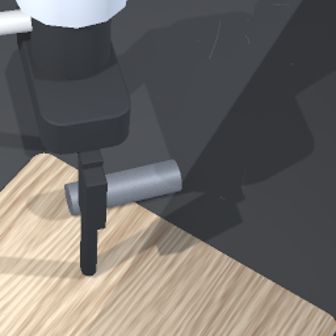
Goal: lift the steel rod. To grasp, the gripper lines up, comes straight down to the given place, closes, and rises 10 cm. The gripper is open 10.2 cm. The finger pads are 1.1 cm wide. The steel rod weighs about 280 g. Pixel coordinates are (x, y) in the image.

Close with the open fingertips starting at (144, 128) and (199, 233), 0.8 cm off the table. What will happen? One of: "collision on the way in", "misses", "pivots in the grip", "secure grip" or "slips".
secure grip
